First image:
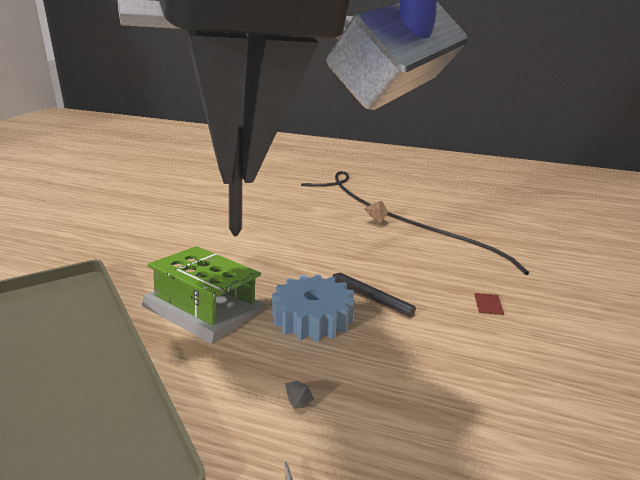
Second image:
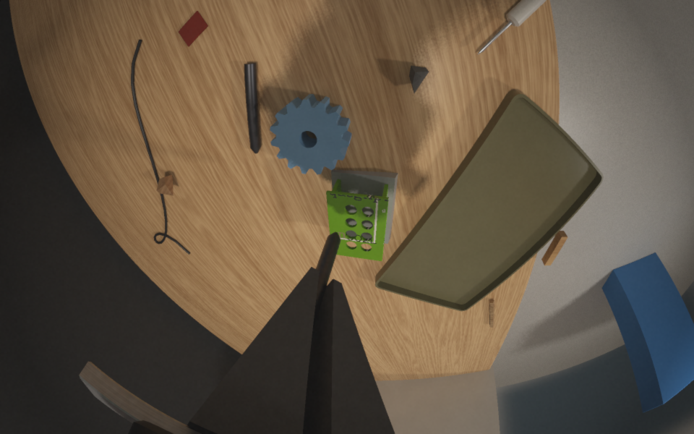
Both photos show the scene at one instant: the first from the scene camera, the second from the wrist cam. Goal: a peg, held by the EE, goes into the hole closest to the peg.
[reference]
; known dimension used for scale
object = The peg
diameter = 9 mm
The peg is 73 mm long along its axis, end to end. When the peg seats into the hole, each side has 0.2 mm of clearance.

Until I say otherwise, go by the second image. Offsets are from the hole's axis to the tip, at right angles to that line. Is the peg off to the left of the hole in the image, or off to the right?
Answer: It's off to the left.
